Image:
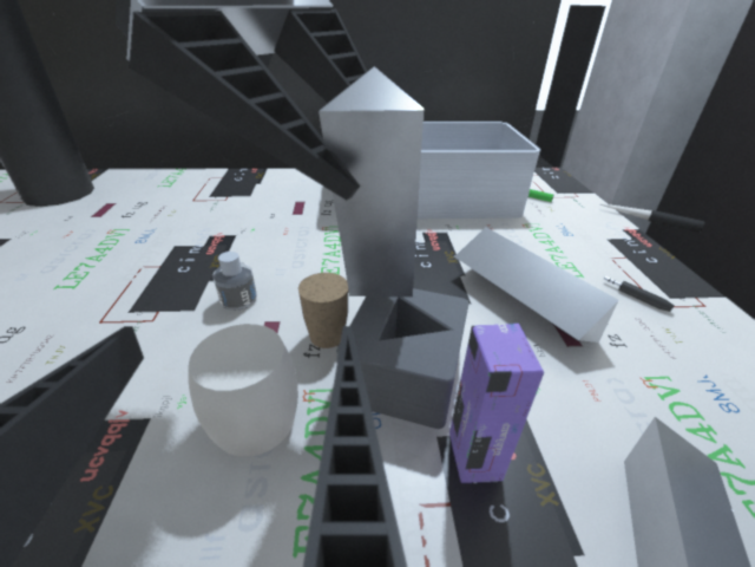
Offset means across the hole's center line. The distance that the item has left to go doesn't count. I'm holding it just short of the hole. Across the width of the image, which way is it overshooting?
To the left.
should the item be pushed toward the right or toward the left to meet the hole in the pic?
toward the right
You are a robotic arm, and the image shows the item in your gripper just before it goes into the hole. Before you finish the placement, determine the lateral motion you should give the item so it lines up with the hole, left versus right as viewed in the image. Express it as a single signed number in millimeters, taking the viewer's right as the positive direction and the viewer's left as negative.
+17.3 mm
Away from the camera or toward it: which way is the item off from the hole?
away
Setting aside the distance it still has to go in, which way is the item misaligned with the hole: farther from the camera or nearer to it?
Farther
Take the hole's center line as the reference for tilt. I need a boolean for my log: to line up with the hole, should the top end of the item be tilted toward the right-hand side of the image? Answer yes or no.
yes
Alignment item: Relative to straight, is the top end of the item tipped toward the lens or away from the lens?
The top end is tipped 18° toward the lens.
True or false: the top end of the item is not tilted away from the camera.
True
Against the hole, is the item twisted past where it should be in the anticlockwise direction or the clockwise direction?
clockwise
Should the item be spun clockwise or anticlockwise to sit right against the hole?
anticlockwise
